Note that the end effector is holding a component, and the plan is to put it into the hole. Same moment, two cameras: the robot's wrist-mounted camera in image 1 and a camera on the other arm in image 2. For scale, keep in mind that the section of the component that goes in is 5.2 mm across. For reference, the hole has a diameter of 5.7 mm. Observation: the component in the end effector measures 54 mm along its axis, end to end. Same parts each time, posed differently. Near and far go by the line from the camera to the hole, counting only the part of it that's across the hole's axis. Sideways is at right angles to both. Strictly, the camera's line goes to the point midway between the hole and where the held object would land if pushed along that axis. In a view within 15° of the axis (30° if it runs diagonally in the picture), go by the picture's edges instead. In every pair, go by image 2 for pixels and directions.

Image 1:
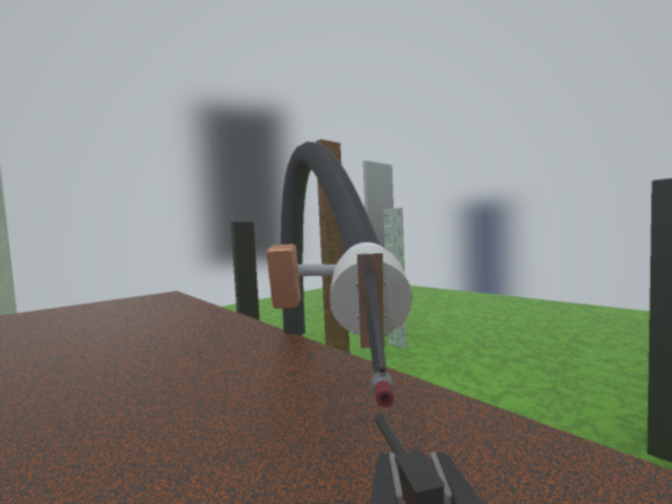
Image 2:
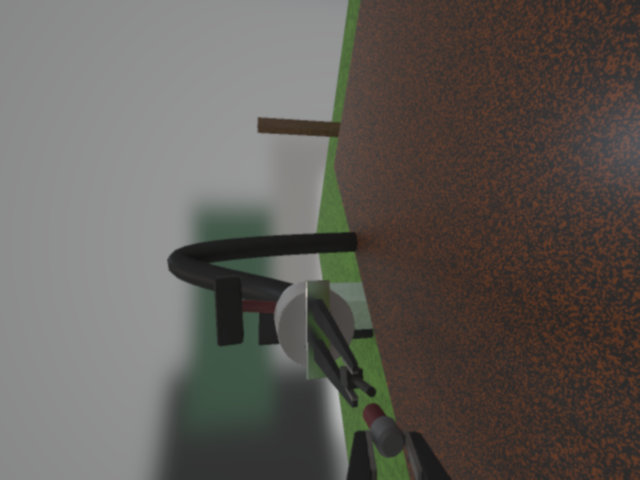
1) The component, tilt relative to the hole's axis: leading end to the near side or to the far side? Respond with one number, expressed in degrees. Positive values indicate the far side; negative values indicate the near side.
-14
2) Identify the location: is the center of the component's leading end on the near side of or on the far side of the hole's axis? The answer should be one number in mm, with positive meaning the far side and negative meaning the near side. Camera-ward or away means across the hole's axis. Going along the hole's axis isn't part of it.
-0.9
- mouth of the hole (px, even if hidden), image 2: (371, 412)

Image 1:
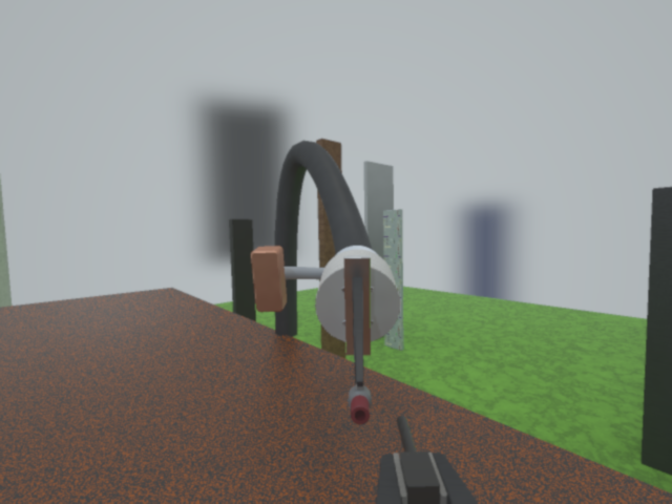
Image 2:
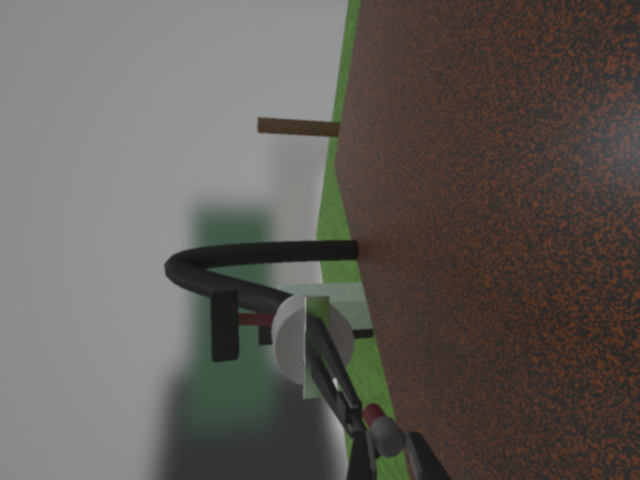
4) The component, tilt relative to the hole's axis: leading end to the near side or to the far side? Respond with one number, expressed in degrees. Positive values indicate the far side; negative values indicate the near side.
0
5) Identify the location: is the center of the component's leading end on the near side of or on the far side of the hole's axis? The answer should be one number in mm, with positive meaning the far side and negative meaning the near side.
19.6
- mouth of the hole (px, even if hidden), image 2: (371, 412)

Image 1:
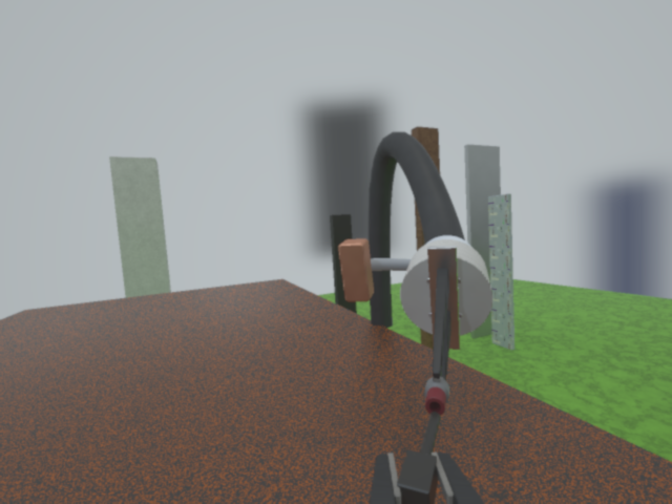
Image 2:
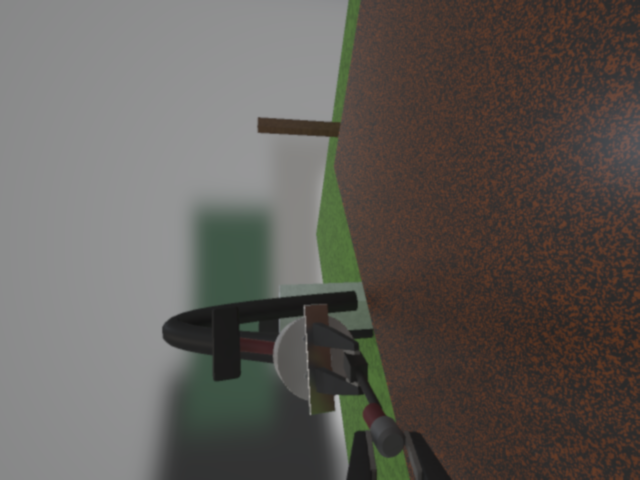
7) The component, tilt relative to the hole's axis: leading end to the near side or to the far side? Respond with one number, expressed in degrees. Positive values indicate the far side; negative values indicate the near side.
2
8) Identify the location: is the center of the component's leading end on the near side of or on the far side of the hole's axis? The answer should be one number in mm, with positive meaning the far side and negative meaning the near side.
2.2
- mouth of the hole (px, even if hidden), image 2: (371, 412)

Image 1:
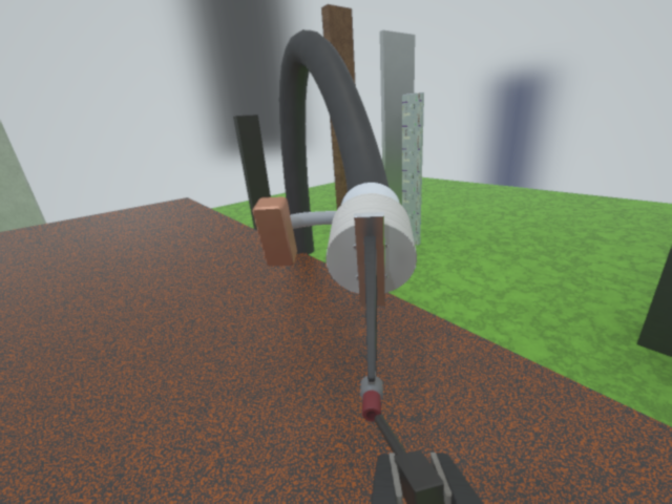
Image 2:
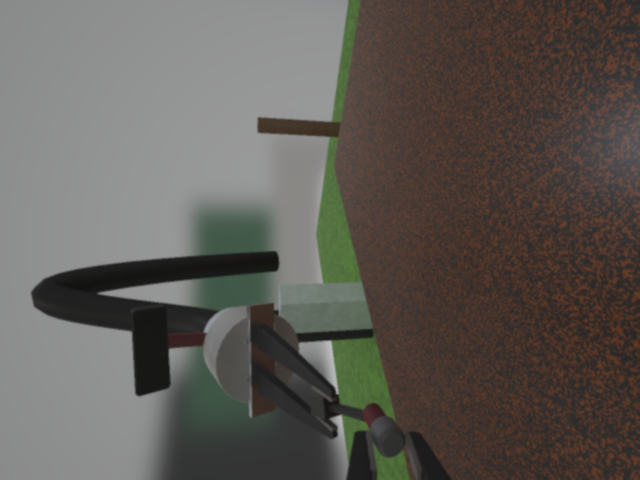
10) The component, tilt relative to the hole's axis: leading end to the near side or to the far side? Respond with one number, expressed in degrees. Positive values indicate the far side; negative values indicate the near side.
-8
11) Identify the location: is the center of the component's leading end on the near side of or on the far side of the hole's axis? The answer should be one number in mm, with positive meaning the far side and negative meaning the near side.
2.5
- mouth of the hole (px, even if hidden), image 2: (371, 412)

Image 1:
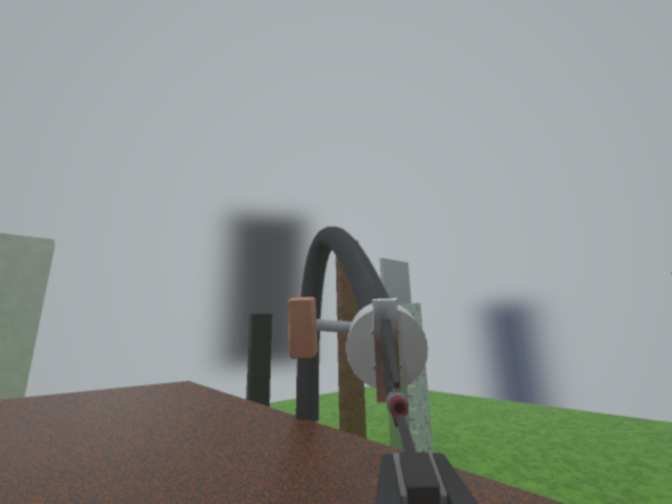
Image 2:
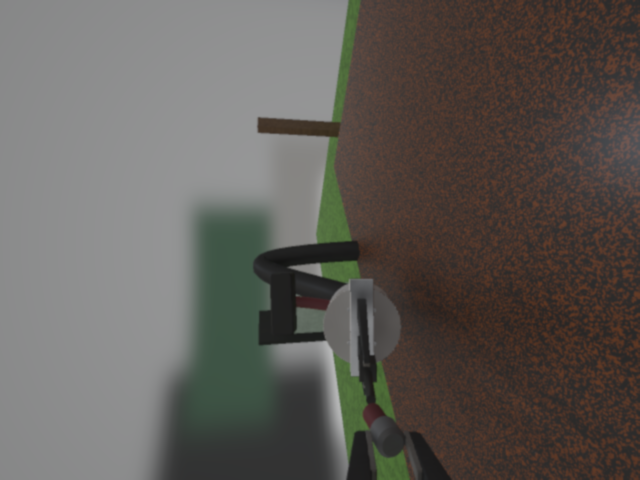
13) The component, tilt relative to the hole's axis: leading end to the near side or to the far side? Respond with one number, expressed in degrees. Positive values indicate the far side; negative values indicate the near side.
-12
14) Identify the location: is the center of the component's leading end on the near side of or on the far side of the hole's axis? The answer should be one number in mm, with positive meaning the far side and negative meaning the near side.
2.1
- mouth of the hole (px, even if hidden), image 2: (371, 412)
